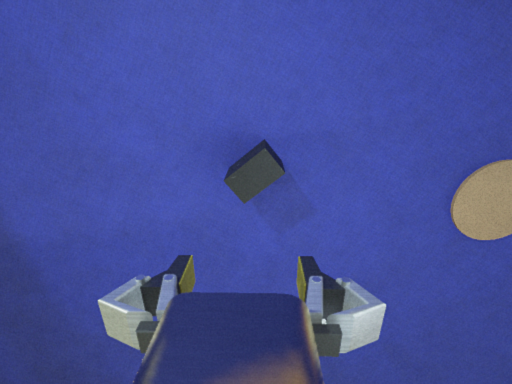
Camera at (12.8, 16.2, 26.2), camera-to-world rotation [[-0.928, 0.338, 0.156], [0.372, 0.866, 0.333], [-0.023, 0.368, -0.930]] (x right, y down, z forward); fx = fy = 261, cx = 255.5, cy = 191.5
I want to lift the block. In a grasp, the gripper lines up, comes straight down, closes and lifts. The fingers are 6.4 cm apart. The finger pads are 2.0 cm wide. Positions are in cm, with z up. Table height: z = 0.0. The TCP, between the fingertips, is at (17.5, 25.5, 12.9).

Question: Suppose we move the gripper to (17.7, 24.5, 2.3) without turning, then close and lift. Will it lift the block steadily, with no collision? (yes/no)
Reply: no

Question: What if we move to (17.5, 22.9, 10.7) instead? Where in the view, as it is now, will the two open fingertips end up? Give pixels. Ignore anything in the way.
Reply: (184, 216) and (280, 217)

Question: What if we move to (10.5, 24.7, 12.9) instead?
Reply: (297, 221) and (410, 222)

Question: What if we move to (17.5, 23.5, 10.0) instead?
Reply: (191, 220) and (282, 220)

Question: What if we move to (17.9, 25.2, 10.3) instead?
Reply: (196, 243) and (286, 243)
